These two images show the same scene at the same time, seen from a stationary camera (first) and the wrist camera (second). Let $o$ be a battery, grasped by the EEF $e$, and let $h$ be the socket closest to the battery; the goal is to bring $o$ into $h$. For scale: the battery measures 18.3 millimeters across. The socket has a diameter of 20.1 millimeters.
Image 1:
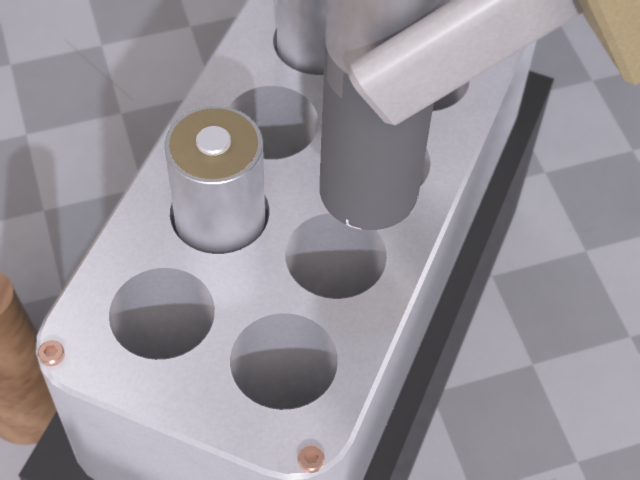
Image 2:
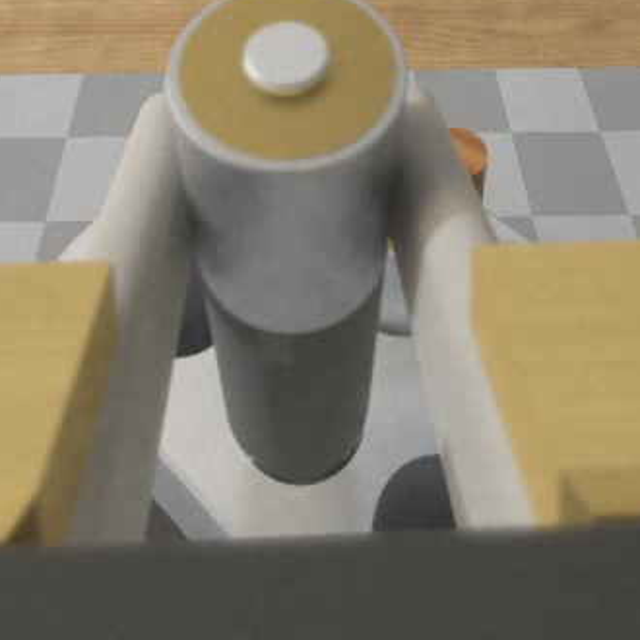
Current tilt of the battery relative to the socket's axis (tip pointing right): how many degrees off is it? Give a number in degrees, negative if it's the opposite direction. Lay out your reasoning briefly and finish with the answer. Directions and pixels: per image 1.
Tip at (369, 189)
30 mm back along its center line: (379, 82)
If it were straight, that would be at (379, 82)
The difference has a component of 0.0 px left
At about 6.17 px/mm, that's 0.0 / 6.17 = 0.0 mm
Its top leans asin(0.0 / 30) = 0° that way
Answer: 0
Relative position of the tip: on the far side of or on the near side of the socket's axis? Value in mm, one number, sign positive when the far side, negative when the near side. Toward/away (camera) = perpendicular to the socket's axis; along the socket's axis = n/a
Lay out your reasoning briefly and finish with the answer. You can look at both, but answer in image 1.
Image 1: tip at (369, 189), socket at (335, 254)
Image 2: tip at (296, 393), socket at (300, 404)
Let g be the gap along the axis, d the offset away from image 1's camera, and s the offset to the right in image 1
s ≈ 5.2 mm
In image 1 it looks 12.3 mm out along the axis: 0.53 g + 0.84 d - 0.02 s = 12.3
In image 2 it looks -0.4 mm across the axis (right is positive): 0.92 d - 0.4 s = -0.4
Solving: g = 20.5 mm, d = 1.8 mm
Answer: 1.8
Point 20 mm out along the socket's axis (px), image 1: (339, 196)
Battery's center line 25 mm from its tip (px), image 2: (294, 303)
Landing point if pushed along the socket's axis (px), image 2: (298, 447)
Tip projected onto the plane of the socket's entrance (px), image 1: (362, 249)
